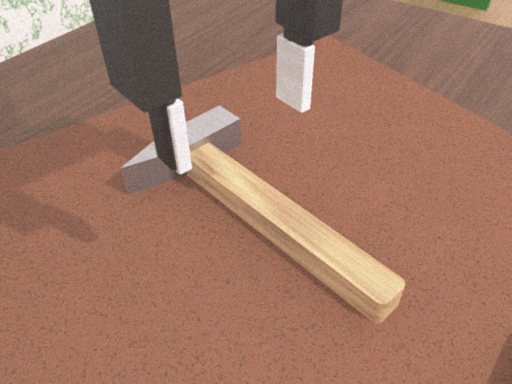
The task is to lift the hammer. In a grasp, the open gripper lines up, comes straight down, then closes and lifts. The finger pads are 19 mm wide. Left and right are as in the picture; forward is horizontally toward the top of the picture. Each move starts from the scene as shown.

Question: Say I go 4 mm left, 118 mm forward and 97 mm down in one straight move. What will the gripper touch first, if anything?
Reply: The hammer

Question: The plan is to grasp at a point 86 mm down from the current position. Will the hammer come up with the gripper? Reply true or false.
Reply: false
